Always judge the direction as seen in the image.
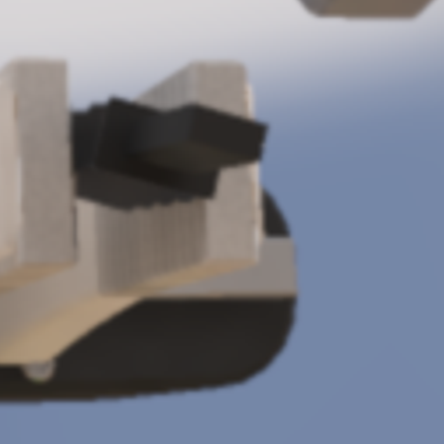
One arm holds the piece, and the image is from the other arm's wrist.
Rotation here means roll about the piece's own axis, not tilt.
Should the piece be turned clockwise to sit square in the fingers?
No
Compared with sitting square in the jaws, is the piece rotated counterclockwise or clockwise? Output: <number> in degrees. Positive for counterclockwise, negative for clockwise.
-15
